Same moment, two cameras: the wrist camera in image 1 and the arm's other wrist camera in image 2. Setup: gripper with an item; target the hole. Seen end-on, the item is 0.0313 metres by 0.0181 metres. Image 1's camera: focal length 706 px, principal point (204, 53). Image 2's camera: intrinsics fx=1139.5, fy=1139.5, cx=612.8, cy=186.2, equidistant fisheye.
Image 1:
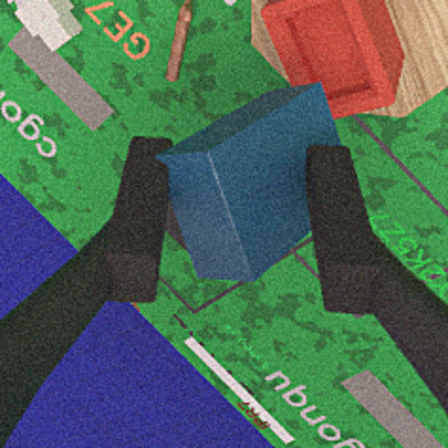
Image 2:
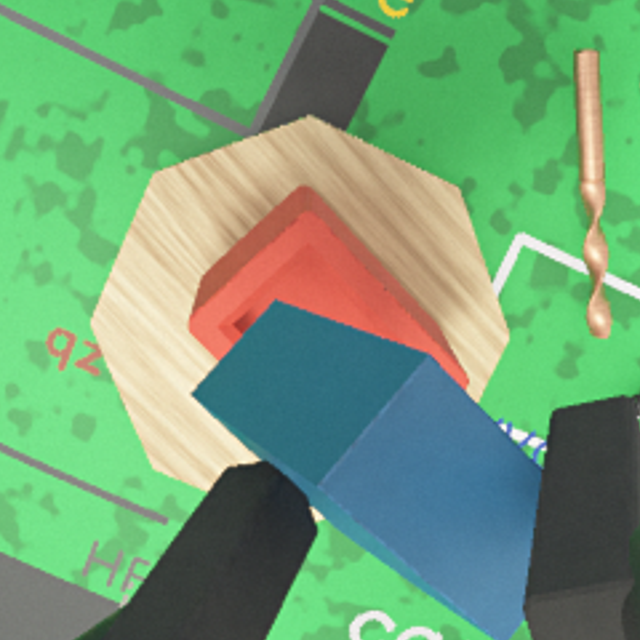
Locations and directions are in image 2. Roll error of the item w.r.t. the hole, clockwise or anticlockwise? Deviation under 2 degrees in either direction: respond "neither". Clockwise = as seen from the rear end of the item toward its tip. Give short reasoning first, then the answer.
Across its tip, its midline runs from (265, 465) to (346, 371)
Matched to the hole, that would run from (264, 465) to (346, 372)
So it's rolled about 0°
Answer: neither
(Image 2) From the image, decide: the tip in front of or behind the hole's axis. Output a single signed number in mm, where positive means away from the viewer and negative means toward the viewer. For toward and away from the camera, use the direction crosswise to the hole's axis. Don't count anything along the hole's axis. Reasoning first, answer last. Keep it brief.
Image 2: tip at (305, 418), hole at (329, 355)
Image 1: tip at (312, 138), hole at (327, 56)
Let g be the gap along the axis, d the offset away from image 2's camera, and s the offset to the right in image 2
s ≈ -5.3 mm
In image 2 it looks 8.3 mm out along the axis: 0.28 g + 0.96 d + 0.04 s = 8.3
In image 1 it looks 22.3 mm out along the axis: 0.42 g - 0.9 d + 0.12 s = 22.3
Solving: g = 45.3 mm, d = -4.3 mm
Answer: -4.3
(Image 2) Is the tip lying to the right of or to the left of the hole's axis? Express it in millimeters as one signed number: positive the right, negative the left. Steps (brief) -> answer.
Tip at (305, 418), hole at (329, 355)
Gap along the axis ≈ 45.4 mm
Pushed straight in, it lands at (298, 337)
Its miss has a component of 28.8 px to the left
Scale that way ≈ 5.45 px/mm
Offset = 28.8 / 5.45 = 5.3 mm
Answer: -5.3
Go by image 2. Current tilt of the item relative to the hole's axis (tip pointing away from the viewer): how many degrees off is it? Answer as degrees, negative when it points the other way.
+3
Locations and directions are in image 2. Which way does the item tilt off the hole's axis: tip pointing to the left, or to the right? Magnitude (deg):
left, 20 degrees
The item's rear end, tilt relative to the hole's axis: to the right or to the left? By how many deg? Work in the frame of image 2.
right, 20 degrees
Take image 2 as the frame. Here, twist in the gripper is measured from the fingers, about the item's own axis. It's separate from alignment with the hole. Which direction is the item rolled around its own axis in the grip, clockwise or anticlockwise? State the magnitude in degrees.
anticlockwise, 27 degrees
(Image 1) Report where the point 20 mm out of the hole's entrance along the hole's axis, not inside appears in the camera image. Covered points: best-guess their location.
(315, 81)
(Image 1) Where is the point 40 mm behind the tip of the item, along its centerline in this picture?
(222, 203)
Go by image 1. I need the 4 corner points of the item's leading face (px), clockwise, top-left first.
(269, 89), (321, 81), (357, 190), (303, 192)
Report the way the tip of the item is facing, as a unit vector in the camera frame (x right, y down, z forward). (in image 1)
[0.64, -0.30, 0.71]
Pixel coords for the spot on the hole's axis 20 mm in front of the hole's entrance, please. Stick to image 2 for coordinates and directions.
(335, 388)
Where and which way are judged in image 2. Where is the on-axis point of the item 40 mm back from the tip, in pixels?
(436, 492)
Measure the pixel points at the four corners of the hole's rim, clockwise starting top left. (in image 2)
(231, 327), (307, 257), (426, 381), (352, 448)
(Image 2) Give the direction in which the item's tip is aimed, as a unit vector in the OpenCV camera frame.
[-0.60, -0.03, 0.80]
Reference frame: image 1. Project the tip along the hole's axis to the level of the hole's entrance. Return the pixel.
(339, 72)
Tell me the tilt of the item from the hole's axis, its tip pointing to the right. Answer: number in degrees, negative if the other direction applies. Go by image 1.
+20
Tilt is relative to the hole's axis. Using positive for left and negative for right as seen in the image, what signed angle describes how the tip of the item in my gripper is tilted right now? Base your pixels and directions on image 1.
-20°
